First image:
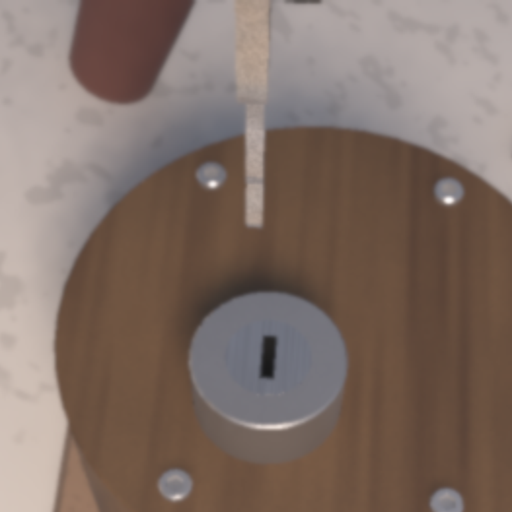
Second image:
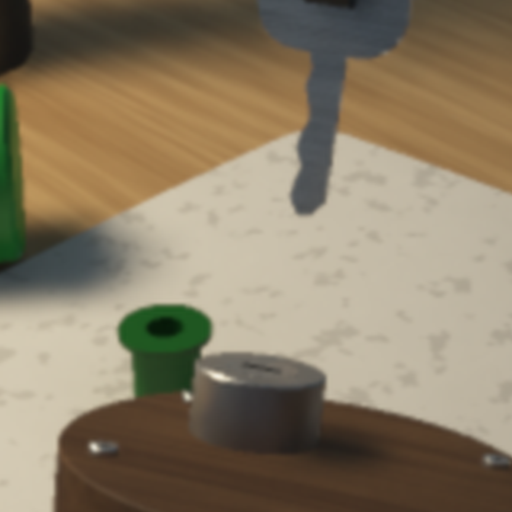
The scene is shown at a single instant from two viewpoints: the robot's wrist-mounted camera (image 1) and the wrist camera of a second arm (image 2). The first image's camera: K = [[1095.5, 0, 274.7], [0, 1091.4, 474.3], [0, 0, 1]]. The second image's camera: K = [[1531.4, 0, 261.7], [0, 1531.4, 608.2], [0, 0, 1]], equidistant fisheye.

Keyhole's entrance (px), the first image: [268, 357]
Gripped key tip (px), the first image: [254, 220]
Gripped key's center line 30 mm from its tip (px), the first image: [256, 40]
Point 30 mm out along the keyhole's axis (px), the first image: [271, 239]
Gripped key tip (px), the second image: [303, 215]
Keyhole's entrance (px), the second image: [262, 368]
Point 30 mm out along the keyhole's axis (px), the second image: [281, 208]
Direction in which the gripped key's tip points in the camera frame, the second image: [-0.14, 0.91, 0.39]
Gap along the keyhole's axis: 29.1 mm
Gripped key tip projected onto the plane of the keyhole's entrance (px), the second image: [283, 369]
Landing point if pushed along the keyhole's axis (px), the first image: [254, 336]

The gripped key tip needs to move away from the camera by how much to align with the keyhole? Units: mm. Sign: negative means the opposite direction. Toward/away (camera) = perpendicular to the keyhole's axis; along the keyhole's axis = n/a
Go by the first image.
-3.6

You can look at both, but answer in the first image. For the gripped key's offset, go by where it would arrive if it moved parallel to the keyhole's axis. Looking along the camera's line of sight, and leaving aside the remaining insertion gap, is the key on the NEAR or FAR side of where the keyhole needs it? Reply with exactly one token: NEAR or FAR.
FAR

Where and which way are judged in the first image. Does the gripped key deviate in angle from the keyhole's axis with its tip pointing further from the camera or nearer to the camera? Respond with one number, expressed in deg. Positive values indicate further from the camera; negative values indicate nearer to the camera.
-1

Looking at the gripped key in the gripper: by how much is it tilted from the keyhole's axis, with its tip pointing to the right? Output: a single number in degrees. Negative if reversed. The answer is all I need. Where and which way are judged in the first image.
0
